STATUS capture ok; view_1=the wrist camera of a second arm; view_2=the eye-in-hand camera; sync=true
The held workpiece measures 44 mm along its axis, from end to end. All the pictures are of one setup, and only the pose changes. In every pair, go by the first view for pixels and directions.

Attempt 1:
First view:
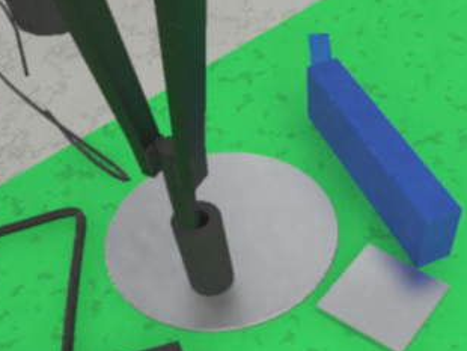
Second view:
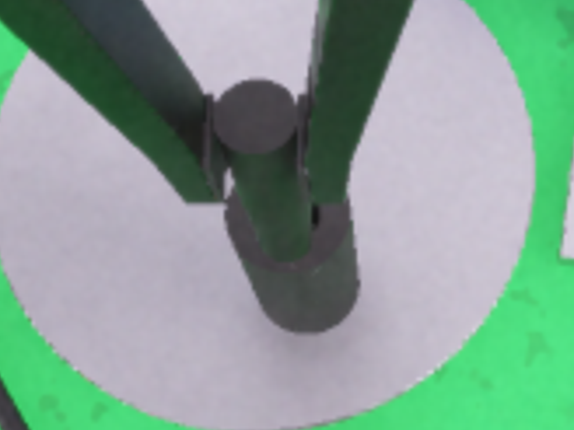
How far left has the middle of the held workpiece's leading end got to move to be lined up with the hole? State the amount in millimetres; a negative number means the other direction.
-4.2
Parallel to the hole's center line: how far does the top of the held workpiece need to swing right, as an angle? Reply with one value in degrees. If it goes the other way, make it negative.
-3.3
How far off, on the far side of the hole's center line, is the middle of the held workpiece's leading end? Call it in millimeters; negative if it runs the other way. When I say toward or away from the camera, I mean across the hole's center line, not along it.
-4.7
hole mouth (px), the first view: (196, 219)

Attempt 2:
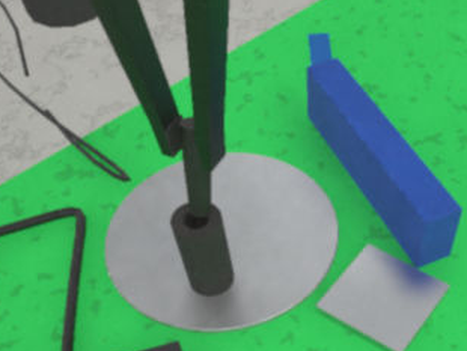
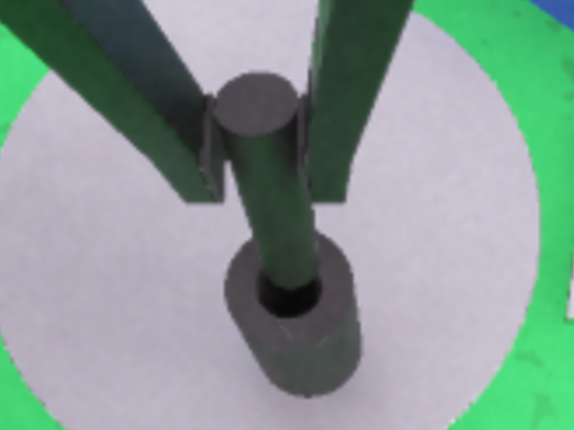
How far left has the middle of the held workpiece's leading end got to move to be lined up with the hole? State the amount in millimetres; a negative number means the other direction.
+3.0
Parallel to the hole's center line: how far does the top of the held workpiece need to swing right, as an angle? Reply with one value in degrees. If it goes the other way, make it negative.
-9.2
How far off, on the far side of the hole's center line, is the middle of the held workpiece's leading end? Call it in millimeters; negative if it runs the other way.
+2.2
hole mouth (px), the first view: (196, 219)
